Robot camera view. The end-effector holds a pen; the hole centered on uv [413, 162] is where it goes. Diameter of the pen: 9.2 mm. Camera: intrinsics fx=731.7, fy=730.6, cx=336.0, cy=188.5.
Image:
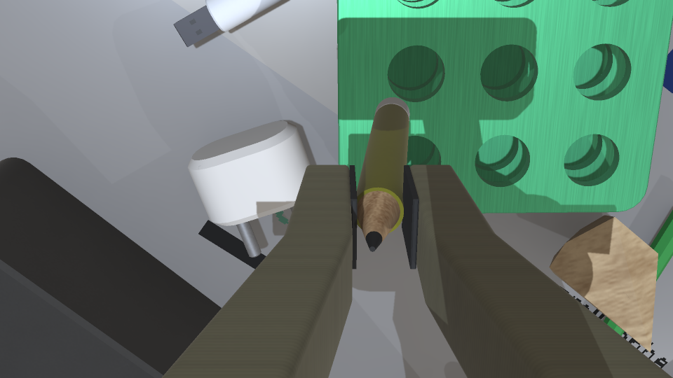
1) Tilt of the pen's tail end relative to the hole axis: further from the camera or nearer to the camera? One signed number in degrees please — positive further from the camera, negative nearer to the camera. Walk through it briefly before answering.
Leading end at (392, 112)
50 mm back along its center line: (383, 172)
If it were straight, that would be at (410, 175)
The difference has a component of 9.7 px nearer to the camera
At about 4.55 px/mm, that's 9.7 / 4.55 = 2.1 mm
Its tail end leans asin(2.1 / 50) = 2° that way, so its leading end points further from the camera
So: -2

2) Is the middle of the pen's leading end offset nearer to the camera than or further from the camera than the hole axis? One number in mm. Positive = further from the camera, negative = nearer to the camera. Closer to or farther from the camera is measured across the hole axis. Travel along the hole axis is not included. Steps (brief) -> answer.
Leading end at (392, 112), hole at (413, 162)
Gap along the axis ≈ 12.7 mm
Pushed straight in, it lands at (389, 101)
Its miss has a component of 64.8 px nearer to the camera
Scale that way ≈ 3.29 px/mm
Offset = 64.8 / 3.29 = 19.7 mm
So: -19.7

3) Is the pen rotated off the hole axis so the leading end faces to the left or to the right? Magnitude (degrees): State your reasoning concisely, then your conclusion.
Leading end at (392, 112)
50 mm back along its center line: (383, 172)
If it were straight, that would be at (410, 175)
The difference has a component of 24.3 px to the left
At about 4.87 px/mm, that's 24.3 / 4.87 = 5.0 mm
Its tail end leans asin(5.0 / 50) = 6° that way, so its leading end points to the right
So: right, 6 degrees
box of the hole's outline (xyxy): [386, 135, 441, 187]
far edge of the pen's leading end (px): (396, 125)
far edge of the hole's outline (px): (420, 186)
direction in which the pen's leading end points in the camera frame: [0.11, -0.34, 0.93]
